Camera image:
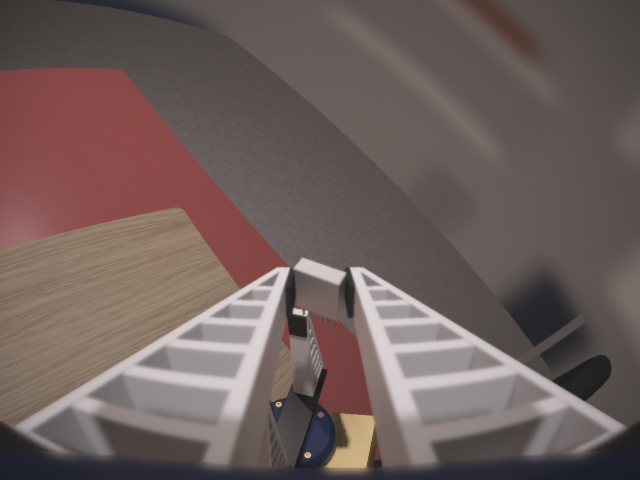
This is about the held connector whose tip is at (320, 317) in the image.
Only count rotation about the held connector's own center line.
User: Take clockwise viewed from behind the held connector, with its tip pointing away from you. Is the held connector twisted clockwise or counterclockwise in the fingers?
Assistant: clockwise
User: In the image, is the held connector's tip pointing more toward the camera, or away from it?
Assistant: away
